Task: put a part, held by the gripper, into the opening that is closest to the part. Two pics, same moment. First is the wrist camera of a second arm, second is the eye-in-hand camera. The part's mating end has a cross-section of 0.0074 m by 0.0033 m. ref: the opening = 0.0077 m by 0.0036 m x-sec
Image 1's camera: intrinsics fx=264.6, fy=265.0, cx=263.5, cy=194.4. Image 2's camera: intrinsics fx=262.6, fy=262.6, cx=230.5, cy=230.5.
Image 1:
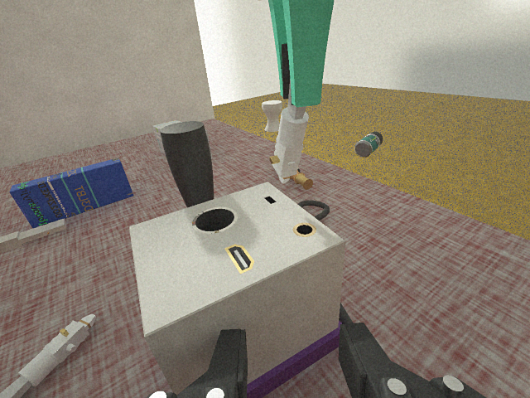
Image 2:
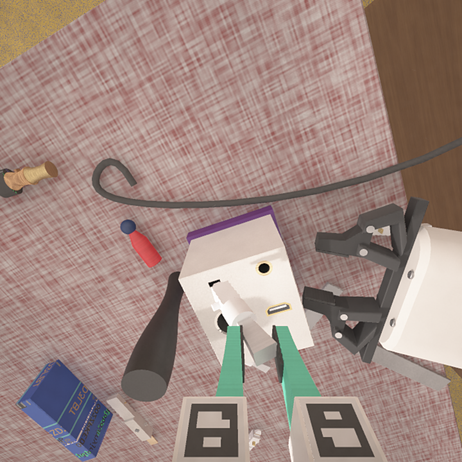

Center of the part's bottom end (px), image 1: [282, 181]
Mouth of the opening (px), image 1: [270, 199]
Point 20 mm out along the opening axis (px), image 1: [267, 165]
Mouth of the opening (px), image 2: [214, 283]
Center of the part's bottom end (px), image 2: [216, 284]
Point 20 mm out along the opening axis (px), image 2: [212, 303]
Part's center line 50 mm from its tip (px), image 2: [255, 338]
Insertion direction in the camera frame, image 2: [-0.01, -0.38, 0.93]
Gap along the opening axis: 0.0110 m
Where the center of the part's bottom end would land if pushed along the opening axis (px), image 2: [217, 273]
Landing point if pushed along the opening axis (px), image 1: [283, 199]
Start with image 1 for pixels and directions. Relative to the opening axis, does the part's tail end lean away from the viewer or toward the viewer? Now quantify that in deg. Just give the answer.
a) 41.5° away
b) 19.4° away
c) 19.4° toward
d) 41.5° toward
c
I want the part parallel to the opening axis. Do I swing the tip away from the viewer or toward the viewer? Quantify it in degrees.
Toward, 19.4°
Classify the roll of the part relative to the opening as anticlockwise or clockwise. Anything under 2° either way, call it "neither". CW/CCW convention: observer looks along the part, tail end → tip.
Clockwise
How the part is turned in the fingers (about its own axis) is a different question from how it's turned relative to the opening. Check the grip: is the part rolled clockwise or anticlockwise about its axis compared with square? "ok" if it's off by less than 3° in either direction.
Anticlockwise
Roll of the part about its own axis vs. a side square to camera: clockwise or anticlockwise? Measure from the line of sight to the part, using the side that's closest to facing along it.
Anticlockwise
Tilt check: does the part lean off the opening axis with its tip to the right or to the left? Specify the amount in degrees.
Left, 9.4°
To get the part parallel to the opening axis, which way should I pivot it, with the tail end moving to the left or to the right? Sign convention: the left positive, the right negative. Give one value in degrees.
9.4
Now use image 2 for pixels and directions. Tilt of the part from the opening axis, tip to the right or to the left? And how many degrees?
Left, 19.7°
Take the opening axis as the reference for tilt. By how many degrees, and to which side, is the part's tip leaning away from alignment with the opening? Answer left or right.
19.7 degrees, left
